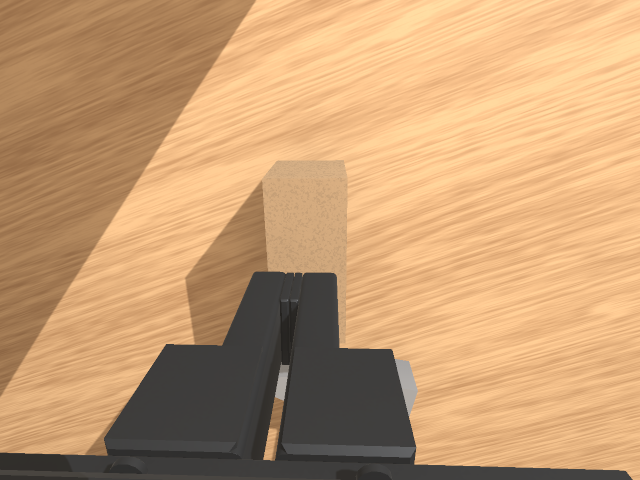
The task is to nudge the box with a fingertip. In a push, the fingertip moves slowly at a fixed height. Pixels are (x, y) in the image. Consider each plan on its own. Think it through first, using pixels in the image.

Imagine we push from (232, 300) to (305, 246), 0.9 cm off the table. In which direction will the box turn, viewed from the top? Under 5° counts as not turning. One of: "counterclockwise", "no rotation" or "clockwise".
Center of mass: (309, 247)
Looking along the push, its line passes 0.1 cm right of the center of mass.
The fingertip meets that side 38° from head-on, so it slides along it, and the force ends up right of the center of mass.
That turns it counterclockwise.
Answer: counterclockwise

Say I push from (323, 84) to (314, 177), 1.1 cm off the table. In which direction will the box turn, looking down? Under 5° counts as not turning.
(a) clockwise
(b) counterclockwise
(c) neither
Center of mass: (309, 247)
Looking along the push, its line passes 0.1 cm right of the center of mass.
That leaves almost no lever to turn it.
Answer: c

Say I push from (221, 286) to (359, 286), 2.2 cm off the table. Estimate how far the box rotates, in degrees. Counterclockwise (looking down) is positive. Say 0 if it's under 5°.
Center of mass: (309, 247)
Looking along the push, its line passes 1.7 cm right of the center of mass.
Pushing on the right turns it counterclockwise.
Answer: 63
